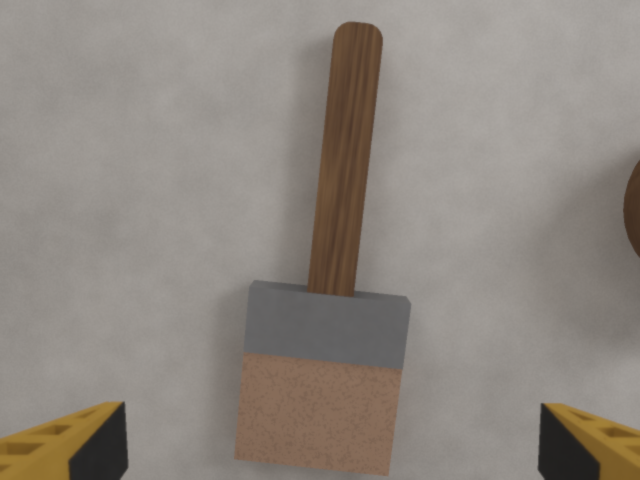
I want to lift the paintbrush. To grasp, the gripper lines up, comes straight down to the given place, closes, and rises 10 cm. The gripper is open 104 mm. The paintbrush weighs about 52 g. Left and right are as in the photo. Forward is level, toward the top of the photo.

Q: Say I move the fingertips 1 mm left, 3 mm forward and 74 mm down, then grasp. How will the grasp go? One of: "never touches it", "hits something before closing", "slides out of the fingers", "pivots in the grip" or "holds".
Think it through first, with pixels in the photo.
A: Open fingertips: (198, 334) and (458, 334)
Their height above the table: 6 mm
Way in: clear.
The fingers overlap it by 7 mm from their tips.
Width at the pads: 63 mm
Once gripped, the pads press on it about 5° from head-on.
Weight: about 52 g
Center of mass: (328, 307), 14 mm horizontally from the middle of where it's gripped
The pads can hold that.
Answer: holds
